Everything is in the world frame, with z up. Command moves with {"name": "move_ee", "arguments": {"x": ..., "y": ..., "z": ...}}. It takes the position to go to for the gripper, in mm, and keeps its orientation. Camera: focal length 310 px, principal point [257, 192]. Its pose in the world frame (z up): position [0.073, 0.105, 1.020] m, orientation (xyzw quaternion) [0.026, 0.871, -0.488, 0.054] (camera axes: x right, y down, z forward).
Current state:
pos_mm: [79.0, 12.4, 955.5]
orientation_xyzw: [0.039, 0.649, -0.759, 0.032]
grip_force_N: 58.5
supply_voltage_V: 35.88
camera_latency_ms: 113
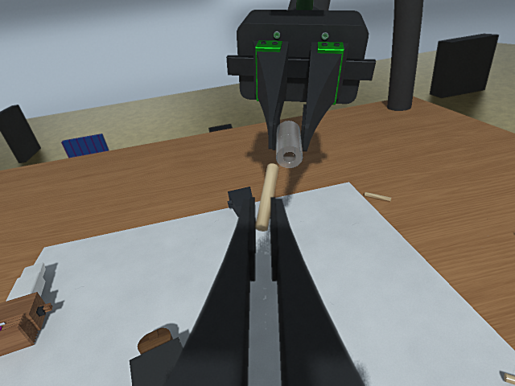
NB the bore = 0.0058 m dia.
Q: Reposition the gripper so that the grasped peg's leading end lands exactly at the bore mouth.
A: {"name": "move_ee", "arguments": {"x": 71.2, "y": -6.9, "z": 950.0}}

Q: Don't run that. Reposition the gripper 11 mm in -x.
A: {"name": "move_ee", "arguments": {"x": 68.0, "y": 12.4, "z": 955.5}}
